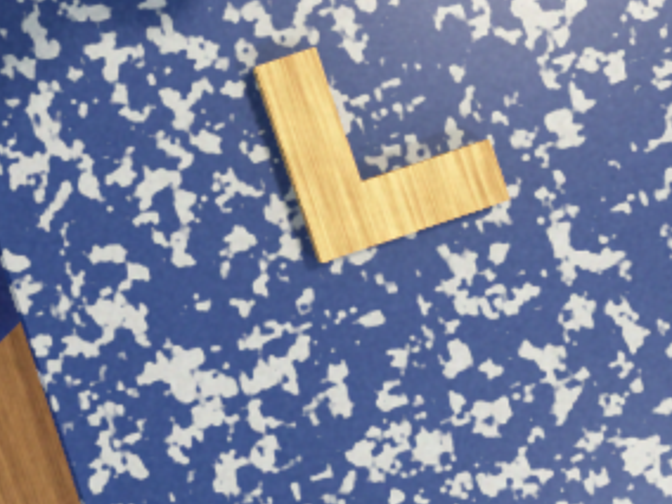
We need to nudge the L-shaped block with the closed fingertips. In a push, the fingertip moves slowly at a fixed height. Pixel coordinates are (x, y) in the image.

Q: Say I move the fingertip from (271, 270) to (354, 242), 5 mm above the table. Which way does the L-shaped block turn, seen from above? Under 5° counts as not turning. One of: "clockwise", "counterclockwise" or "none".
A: counterclockwise
